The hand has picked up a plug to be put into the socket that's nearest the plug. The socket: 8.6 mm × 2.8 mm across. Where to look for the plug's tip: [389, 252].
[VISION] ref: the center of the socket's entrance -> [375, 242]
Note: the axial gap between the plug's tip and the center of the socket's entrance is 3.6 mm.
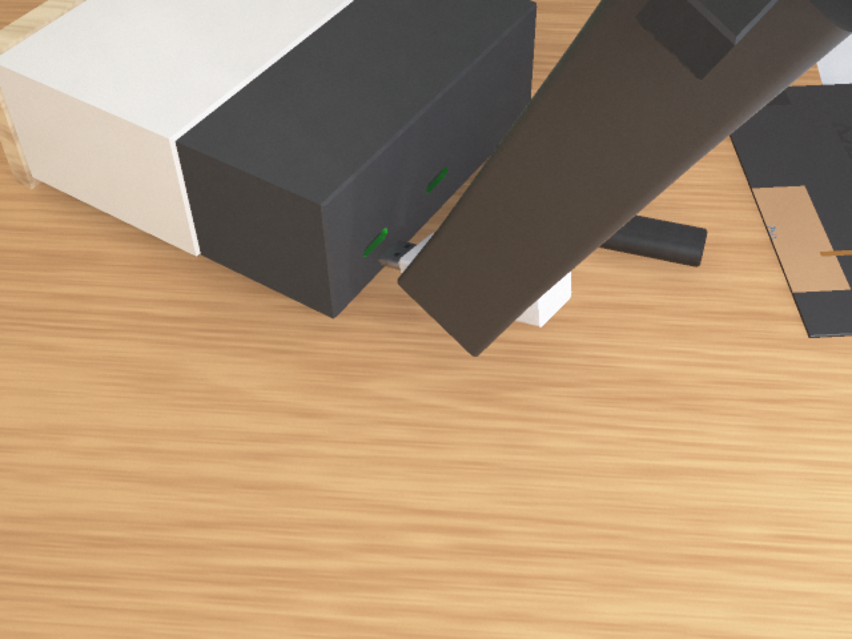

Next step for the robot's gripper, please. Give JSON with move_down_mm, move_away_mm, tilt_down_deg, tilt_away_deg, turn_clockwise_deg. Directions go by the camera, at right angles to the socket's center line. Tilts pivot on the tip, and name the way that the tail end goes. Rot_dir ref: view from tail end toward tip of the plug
{"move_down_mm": -0.6, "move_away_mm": -0.7, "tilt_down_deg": 7, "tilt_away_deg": 9, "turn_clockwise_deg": -8}
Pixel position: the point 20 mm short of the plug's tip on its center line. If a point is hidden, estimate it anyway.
[470, 274]
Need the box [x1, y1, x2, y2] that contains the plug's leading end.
[377, 239, 401, 264]
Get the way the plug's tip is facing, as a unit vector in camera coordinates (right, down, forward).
[-0.82, -0.25, 0.52]
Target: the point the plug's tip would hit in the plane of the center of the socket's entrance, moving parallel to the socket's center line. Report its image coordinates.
[375, 245]
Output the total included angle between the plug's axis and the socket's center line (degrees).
11
